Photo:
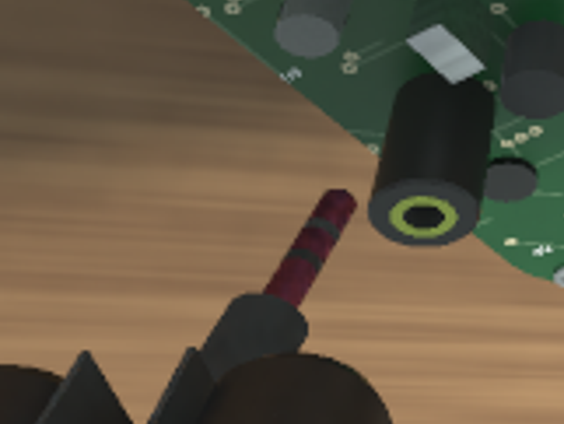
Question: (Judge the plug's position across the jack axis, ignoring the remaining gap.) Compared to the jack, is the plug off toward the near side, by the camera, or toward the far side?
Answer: Toward the near side, 4.3 mm.

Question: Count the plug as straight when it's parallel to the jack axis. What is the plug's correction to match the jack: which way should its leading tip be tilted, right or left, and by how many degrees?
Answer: Left, 13 degrees

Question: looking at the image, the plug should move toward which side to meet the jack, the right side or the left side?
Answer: the right side

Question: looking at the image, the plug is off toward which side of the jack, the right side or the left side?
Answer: the left side

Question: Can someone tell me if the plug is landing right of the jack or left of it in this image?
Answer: It's landing left of it.
